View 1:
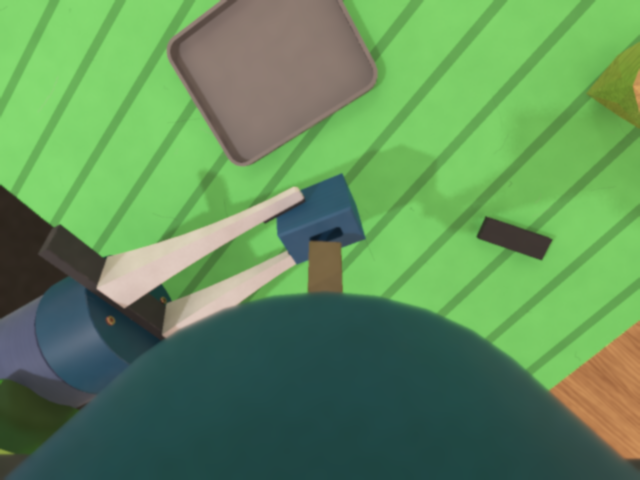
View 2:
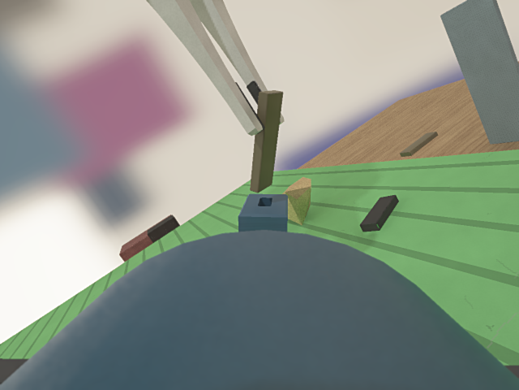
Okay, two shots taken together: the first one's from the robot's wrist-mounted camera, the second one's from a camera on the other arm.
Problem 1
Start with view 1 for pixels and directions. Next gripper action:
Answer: Swing the held part's tail end 7° to the right and 9° toward the viewer, pivoting on its tip. Turn it 25° anticlockwise, as seen from its tail end. Move the held part 1.3 mm to the right and 1.9 mm away from the viewer. Then guide it straight in.
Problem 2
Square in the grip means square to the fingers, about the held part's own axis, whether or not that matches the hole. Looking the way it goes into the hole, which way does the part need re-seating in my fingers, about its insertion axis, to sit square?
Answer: Counterclockwise
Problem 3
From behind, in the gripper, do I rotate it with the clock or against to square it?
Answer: against
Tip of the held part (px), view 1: x=325, y=244
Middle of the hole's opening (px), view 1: x=326, y=236
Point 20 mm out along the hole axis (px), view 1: x=330, y=263
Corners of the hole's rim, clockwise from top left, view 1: x=308, y=237, x=339, y=225, x=344, y=235, x=313, y=247
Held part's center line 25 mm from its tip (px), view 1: x=325, y=287
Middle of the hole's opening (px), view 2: x=265, y=201
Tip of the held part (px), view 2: x=261, y=187
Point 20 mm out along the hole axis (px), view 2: x=265, y=165
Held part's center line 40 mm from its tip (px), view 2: x=269, y=111
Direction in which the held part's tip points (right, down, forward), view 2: [-0.10, 0.91, 0.41]
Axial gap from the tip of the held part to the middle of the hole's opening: 8.1 mm
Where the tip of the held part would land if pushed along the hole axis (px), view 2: x=261, y=202
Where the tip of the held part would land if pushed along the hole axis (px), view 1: x=323, y=234
